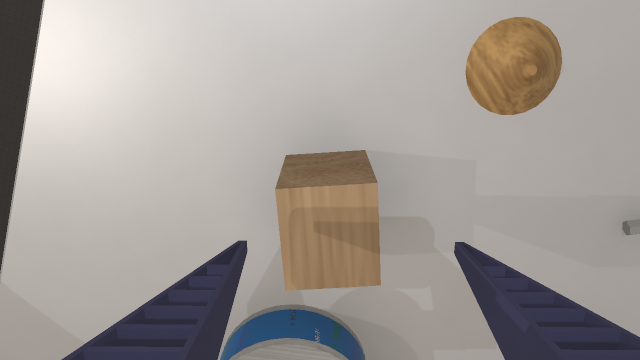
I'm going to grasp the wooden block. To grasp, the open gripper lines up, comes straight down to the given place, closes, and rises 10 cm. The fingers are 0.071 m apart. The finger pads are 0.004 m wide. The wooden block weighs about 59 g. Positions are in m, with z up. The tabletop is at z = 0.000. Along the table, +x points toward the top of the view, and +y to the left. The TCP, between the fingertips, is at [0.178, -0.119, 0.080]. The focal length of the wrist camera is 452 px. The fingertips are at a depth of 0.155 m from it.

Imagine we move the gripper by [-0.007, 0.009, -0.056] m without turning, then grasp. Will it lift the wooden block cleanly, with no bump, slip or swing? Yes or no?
Yes

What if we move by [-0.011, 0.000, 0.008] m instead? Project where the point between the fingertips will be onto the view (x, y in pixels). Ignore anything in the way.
[351, 287]

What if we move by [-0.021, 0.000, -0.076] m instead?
[341, 219]
